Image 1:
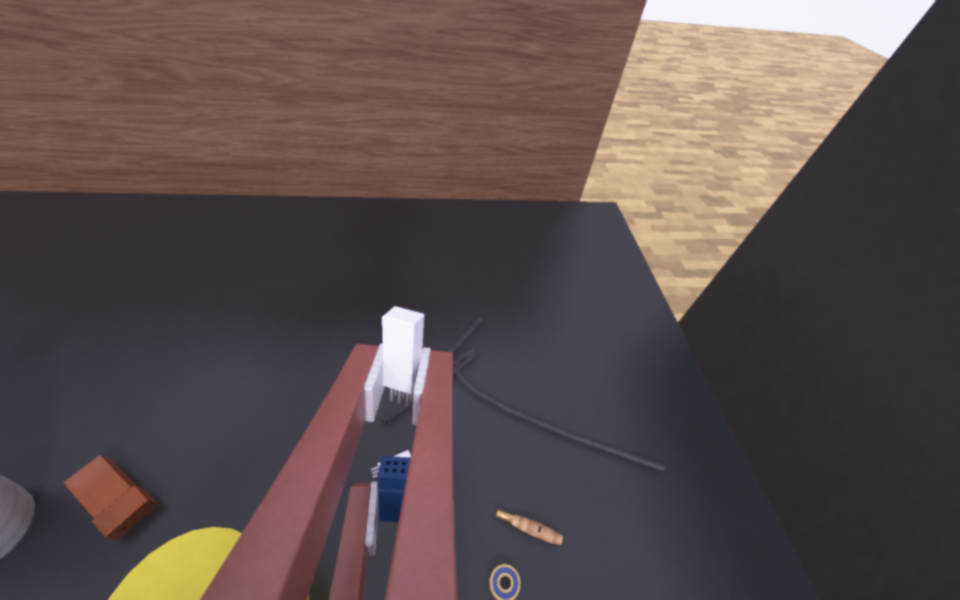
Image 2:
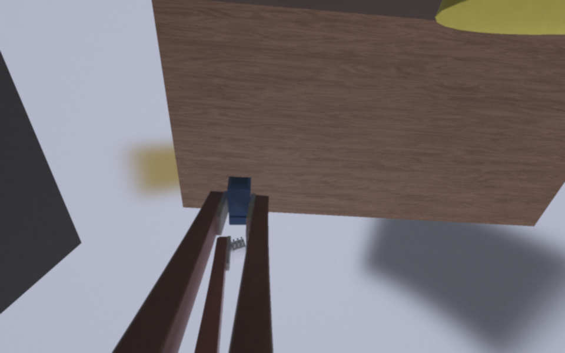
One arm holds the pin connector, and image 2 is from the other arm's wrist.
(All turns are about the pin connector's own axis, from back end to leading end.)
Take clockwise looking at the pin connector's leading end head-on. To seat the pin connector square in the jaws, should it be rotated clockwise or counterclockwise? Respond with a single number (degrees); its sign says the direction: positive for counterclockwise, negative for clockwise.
-18
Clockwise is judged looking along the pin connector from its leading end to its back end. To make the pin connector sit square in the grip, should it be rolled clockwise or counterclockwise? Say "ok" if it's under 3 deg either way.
Clockwise
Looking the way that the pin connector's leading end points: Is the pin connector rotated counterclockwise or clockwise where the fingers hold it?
Clockwise
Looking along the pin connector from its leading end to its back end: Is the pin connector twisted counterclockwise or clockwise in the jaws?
Counterclockwise
